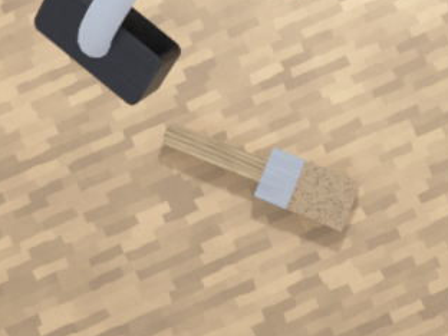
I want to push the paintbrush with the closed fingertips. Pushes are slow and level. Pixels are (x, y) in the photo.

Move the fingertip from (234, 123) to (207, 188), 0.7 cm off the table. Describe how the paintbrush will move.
It slides, and turns counterclockwise by about 35° (seen from above).
